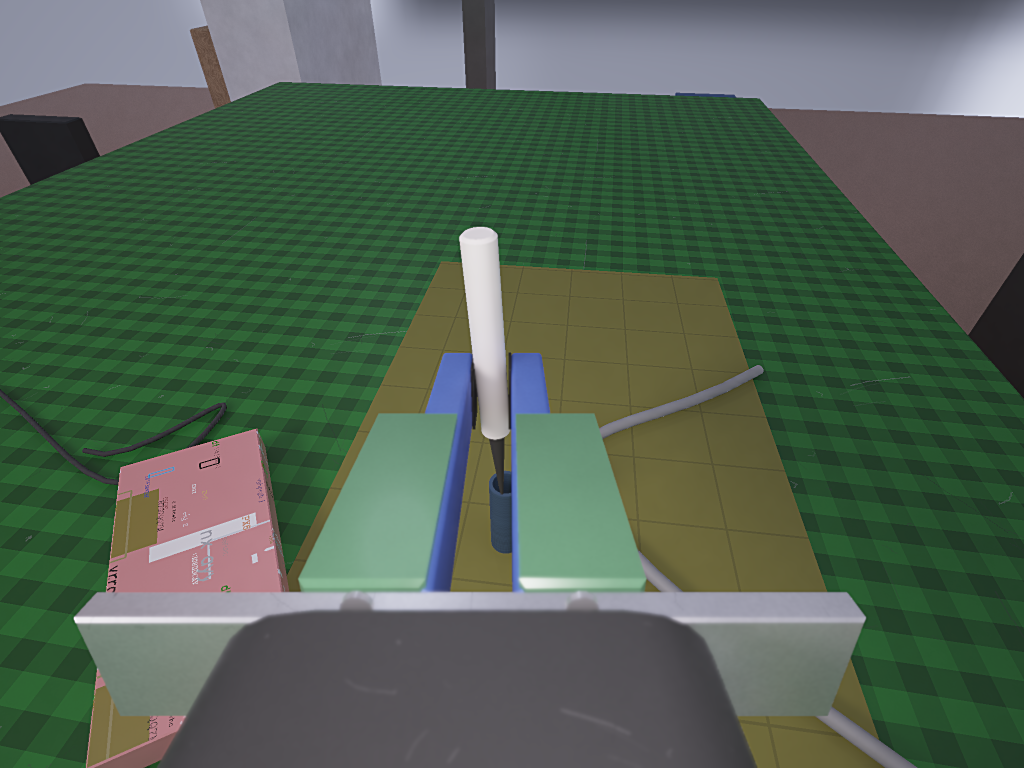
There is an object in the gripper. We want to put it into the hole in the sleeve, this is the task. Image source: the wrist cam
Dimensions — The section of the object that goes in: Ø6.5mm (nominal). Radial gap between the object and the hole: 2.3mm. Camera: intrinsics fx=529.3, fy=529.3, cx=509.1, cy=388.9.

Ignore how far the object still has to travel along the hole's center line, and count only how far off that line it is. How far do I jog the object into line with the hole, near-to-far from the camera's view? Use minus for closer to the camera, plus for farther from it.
+8 mm
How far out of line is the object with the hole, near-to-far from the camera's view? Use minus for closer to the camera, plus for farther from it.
-8 mm
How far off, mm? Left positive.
2 mm
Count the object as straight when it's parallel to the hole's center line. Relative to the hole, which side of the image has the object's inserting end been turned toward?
Right
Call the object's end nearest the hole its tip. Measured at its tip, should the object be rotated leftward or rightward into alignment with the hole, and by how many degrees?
Leftward, 2.8°
